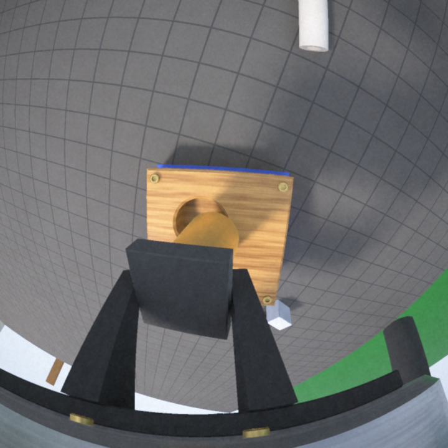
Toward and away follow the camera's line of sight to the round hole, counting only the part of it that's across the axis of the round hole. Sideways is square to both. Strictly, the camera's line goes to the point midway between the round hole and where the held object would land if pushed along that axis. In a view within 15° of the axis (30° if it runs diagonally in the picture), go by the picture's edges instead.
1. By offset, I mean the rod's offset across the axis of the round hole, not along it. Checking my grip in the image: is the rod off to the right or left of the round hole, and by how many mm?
Right, 8.8 mm

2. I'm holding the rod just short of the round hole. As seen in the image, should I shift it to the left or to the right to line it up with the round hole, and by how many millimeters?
To the left, 8.8 mm

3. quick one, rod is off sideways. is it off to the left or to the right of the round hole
to the right

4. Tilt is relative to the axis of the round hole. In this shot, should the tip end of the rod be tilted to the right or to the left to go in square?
It should be tilted to the left.

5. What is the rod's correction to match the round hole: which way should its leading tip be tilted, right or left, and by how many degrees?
Left, 2 degrees

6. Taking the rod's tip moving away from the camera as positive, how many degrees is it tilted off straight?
-9°

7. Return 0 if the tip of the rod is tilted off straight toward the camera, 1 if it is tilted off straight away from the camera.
0
